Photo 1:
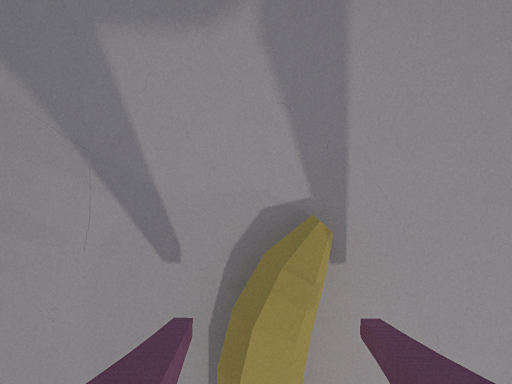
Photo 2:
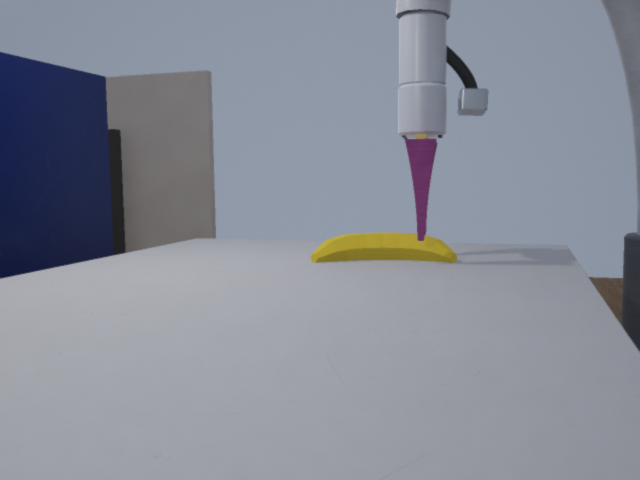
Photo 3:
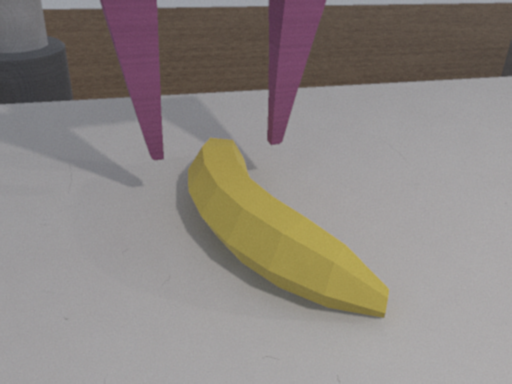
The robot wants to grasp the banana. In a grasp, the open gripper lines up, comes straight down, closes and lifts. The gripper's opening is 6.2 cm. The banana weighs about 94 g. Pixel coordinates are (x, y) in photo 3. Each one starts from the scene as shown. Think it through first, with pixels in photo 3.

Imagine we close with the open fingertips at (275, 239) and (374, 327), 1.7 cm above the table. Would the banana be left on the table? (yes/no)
Way in: a finger hits the banana at (265, 212).
Answer: yes

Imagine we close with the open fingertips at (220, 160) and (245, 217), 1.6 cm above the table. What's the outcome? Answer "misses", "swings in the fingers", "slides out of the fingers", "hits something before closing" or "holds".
Way in: a finger hits the banana at (239, 193).
Answer: hits something before closing
